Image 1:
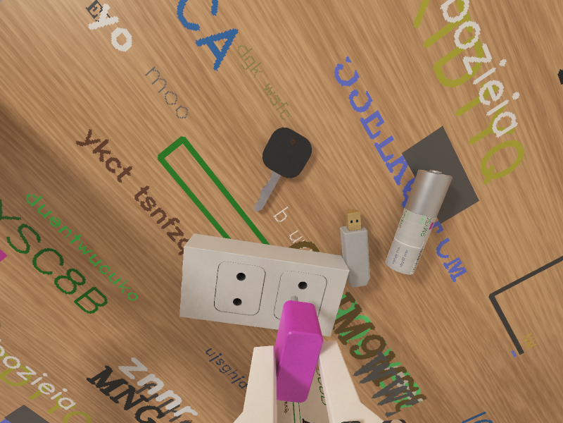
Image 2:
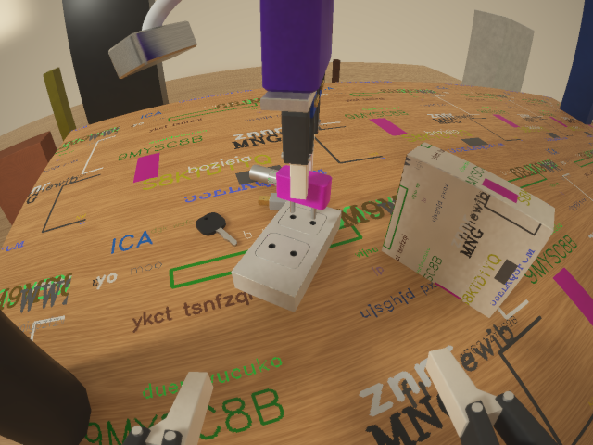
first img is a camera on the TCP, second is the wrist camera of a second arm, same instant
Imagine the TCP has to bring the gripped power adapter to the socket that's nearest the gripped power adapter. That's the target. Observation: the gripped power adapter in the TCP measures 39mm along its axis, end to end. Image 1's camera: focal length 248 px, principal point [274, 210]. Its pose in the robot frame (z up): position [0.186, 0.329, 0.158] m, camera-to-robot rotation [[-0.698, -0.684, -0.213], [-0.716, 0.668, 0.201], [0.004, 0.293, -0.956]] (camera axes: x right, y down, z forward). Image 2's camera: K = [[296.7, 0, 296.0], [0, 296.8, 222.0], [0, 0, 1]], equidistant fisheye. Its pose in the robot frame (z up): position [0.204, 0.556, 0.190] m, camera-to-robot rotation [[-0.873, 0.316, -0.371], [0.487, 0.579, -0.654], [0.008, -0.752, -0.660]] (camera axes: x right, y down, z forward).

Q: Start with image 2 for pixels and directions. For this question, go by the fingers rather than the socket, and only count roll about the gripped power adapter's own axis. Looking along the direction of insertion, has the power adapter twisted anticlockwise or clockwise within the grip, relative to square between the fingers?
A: clockwise

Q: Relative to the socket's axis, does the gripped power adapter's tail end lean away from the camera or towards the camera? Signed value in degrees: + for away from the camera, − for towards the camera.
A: 0.0

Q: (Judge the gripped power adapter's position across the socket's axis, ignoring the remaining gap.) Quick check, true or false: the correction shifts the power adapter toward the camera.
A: False
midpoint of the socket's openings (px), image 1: [299, 298]
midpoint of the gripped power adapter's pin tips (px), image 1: [291, 311]
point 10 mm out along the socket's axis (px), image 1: [301, 308]
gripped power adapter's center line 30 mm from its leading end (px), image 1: [295, 352]
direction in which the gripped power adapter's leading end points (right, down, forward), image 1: [0.00, -0.29, 0.96]
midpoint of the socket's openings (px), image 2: [302, 219]
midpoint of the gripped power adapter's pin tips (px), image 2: [302, 214]
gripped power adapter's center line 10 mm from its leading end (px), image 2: [303, 205]
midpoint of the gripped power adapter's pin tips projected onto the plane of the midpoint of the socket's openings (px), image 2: [302, 224]
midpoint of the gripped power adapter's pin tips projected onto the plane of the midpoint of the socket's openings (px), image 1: [289, 299]
